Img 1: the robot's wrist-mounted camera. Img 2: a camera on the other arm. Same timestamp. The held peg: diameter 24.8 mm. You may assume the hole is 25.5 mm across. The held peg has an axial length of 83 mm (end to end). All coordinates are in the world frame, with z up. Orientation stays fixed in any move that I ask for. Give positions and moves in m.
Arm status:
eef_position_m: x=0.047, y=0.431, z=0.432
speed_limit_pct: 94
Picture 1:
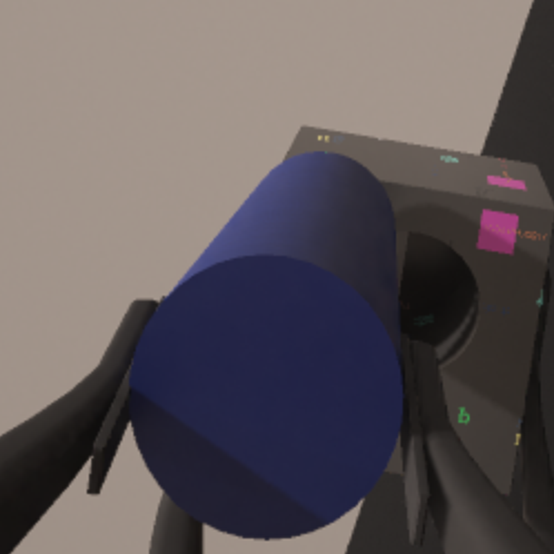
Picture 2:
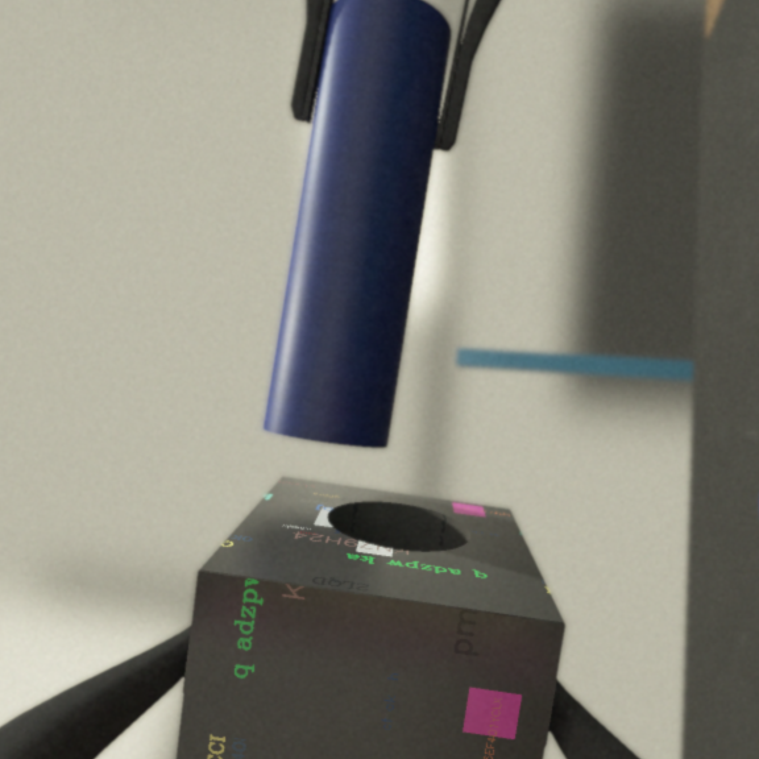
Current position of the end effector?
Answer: x=0.047, y=0.431, z=0.432

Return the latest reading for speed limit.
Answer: 94%
